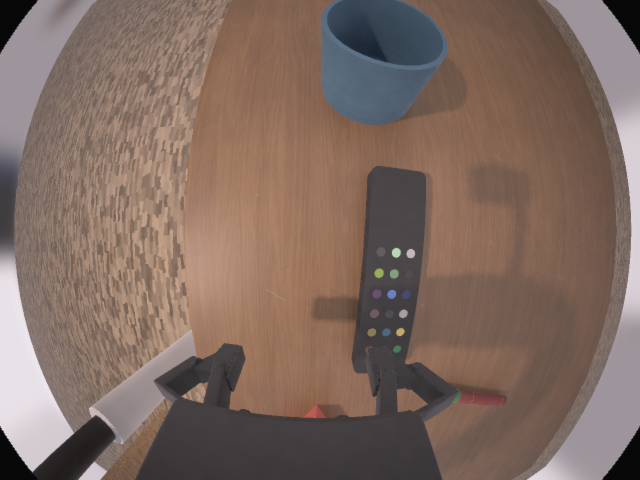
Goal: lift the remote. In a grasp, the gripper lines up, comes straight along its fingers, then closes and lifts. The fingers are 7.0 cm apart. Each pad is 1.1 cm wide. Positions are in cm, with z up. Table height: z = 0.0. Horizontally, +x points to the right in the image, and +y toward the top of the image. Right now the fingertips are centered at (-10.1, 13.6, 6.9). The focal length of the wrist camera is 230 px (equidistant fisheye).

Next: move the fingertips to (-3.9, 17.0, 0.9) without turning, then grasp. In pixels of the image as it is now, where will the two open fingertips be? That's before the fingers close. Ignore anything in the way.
(344, 276) and (427, 274)

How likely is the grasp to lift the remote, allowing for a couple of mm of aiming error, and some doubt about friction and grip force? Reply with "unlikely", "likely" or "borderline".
likely
